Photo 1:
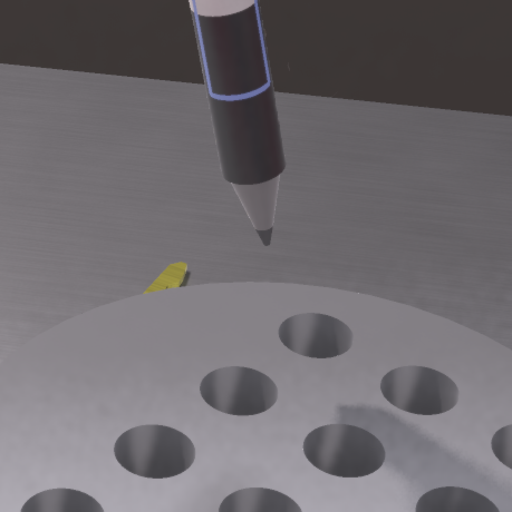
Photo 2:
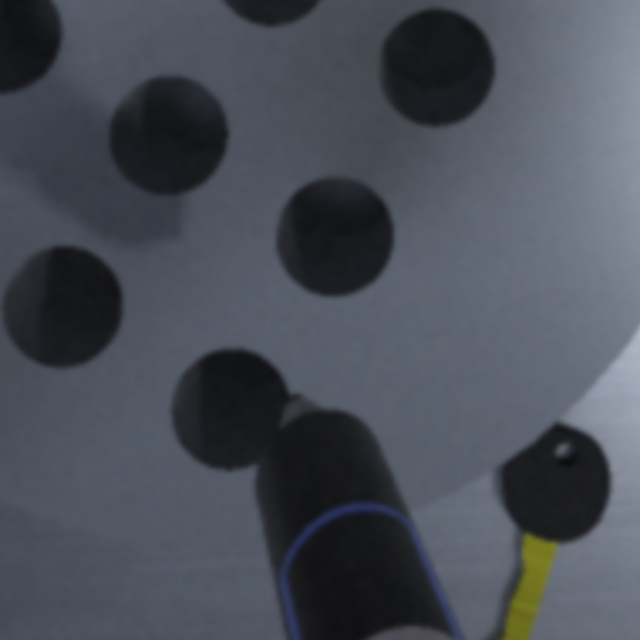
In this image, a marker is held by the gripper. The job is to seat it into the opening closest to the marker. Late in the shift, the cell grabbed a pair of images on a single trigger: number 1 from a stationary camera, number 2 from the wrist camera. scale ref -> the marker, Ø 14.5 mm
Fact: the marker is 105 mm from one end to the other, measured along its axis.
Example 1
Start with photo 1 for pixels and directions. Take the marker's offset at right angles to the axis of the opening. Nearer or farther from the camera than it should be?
farther
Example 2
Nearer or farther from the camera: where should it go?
nearer
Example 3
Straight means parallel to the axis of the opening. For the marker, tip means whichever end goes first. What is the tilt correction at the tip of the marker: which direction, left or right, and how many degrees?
Left, 13°
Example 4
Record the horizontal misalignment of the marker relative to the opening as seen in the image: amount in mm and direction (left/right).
3 mm right
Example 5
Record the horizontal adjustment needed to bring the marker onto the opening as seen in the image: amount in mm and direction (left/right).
3 mm left
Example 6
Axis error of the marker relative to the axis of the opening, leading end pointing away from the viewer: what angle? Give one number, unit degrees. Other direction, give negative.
0
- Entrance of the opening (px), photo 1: (238, 390)
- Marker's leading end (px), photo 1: (267, 244)
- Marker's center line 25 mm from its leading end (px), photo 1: (250, 150)
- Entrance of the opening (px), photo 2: (335, 236)
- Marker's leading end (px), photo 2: (295, 398)
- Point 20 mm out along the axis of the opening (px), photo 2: (326, 281)
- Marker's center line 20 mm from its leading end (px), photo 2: (319, 473)
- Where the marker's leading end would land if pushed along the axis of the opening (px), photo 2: (316, 295)
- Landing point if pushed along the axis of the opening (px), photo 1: (254, 369)
